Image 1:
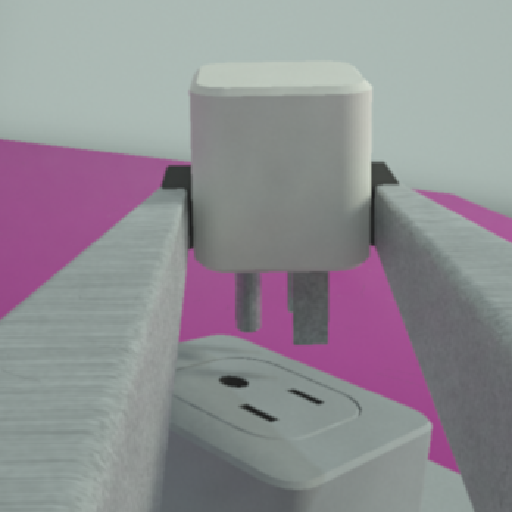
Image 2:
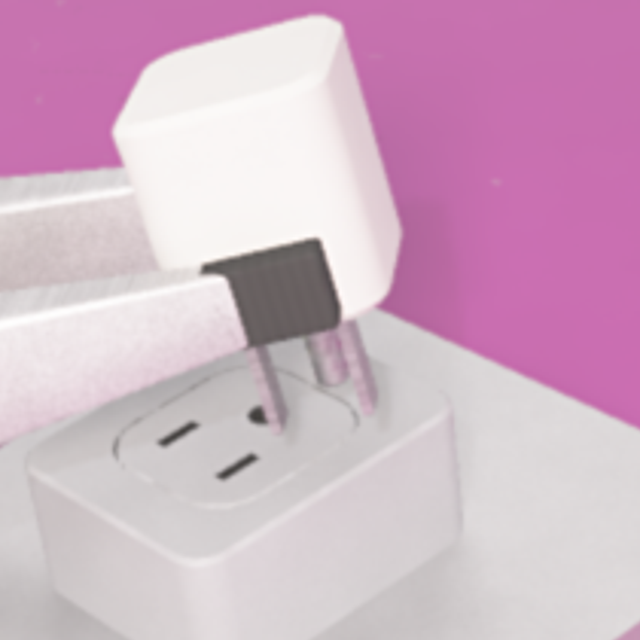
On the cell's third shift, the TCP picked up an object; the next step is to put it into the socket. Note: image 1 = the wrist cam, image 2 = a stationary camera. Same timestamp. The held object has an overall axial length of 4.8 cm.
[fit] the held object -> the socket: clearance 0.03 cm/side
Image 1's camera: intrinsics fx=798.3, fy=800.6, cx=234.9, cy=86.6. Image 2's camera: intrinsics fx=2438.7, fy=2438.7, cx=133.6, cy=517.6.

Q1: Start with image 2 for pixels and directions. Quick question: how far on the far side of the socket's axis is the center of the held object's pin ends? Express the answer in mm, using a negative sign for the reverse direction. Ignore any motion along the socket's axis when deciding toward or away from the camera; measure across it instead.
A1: -6.1

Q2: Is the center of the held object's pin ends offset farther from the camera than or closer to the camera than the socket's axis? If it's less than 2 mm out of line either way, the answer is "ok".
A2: closer

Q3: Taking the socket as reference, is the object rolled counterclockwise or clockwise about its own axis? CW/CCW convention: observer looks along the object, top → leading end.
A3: counterclockwise

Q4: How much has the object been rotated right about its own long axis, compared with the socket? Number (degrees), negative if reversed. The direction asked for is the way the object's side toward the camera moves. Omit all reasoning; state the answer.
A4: 43

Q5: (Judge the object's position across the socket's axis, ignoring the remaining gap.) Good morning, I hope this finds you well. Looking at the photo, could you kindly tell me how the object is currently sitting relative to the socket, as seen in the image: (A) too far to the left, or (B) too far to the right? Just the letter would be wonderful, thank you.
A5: B

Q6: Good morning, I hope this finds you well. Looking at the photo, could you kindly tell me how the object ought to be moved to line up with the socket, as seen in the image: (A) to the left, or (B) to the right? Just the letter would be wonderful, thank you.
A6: A

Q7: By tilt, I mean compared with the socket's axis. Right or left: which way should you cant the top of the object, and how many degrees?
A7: Right, 9 degrees

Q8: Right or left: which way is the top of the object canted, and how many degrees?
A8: Left, 9 degrees

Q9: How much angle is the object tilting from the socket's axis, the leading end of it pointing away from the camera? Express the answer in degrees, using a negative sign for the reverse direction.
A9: -10

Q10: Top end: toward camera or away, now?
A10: away
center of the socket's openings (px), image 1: (259, 393)
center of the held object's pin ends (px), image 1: (279, 327)
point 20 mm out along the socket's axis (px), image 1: (274, 276)
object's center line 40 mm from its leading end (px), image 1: (278, 119)
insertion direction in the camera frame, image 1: [-0.13, 0.99, 0.00]
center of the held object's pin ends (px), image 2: (330, 400)
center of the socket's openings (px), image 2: (235, 433)
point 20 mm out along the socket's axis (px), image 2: (215, 313)
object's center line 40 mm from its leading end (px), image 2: (245, 129)
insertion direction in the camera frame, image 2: [0.16, 0.80, 0.59]
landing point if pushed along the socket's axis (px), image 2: (336, 443)
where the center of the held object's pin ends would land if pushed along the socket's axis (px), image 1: (274, 366)

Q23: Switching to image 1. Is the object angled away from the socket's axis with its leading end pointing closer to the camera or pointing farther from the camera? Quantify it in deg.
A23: farther, 11°

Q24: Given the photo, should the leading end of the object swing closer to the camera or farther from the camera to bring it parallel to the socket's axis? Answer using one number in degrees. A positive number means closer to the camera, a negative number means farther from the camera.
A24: 11

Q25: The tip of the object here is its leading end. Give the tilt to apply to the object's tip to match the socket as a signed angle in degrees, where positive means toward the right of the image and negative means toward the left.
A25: -7°

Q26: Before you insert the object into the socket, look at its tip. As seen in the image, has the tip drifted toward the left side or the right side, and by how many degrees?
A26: The right side, 7 degrees
